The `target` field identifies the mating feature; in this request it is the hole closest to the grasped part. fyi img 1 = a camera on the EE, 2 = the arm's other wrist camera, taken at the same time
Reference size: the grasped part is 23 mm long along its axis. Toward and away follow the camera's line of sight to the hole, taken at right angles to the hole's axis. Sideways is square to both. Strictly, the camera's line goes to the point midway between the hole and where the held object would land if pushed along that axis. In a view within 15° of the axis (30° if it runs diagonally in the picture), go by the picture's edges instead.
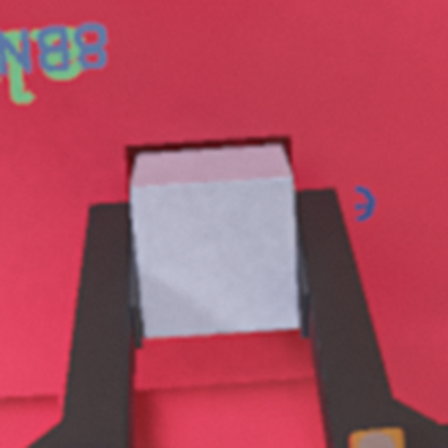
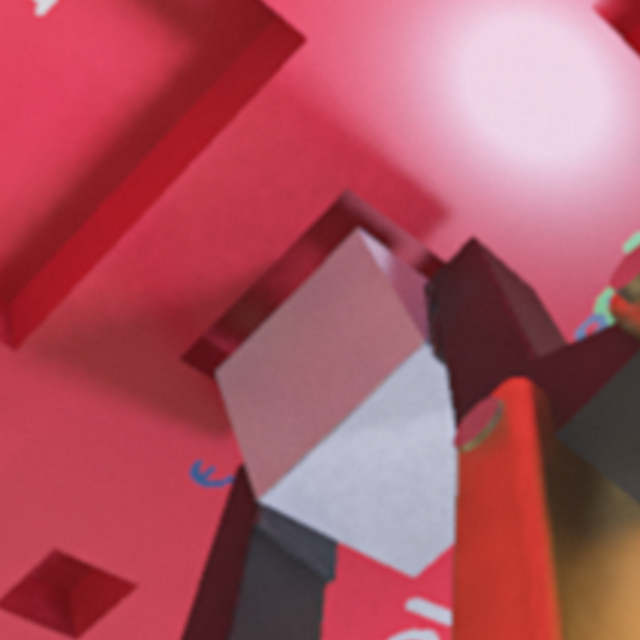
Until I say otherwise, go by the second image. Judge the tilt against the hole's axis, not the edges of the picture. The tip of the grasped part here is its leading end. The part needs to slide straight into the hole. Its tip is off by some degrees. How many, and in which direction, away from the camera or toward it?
2 degrees, away from the camera.

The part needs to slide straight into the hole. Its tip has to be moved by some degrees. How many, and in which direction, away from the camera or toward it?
2 degrees, toward the camera.

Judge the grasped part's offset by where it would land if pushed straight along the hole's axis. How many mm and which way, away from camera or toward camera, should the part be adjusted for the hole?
1 mm toward the camera.

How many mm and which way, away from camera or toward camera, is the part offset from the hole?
1 mm away from the camera.

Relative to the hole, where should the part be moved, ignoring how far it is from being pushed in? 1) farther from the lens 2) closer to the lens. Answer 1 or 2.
2
